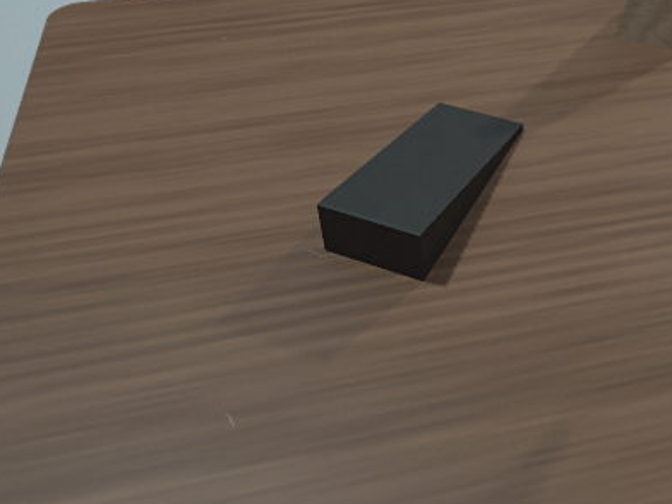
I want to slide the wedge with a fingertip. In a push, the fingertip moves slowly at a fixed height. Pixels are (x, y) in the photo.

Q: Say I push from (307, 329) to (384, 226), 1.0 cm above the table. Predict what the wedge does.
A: It slides along with almost no turn.
